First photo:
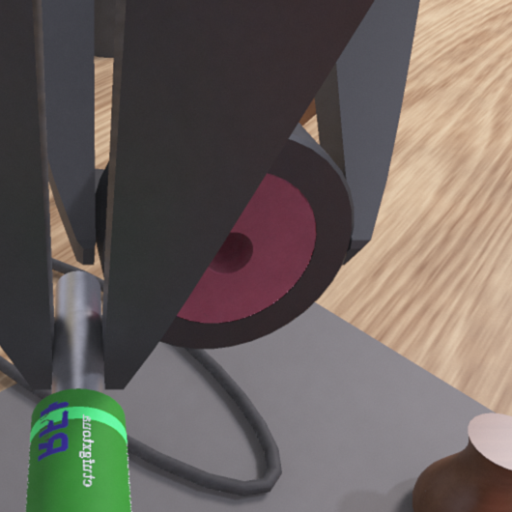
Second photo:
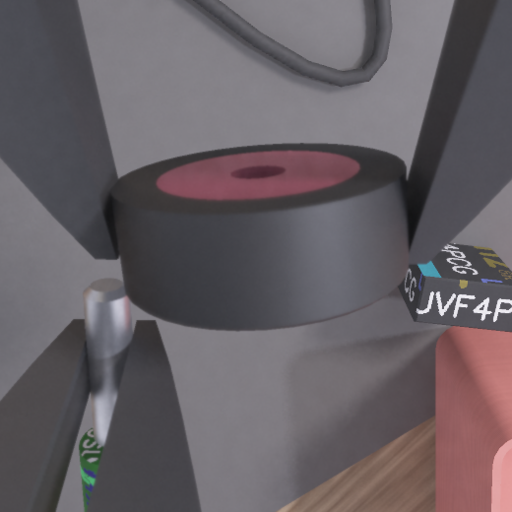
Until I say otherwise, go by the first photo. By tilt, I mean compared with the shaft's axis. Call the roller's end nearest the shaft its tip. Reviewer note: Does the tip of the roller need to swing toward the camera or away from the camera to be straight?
The tip needs to swing 2° away from the camera.
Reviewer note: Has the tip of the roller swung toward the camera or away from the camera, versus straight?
The tip has swung 2° toward the camera.
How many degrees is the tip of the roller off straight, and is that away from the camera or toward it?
2°, toward the camera
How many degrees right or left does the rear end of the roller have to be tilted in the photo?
6° right.
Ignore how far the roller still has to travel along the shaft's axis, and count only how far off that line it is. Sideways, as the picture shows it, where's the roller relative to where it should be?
Too far right
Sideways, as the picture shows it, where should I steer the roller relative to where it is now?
Further left
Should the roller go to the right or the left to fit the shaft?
It should go to the left.
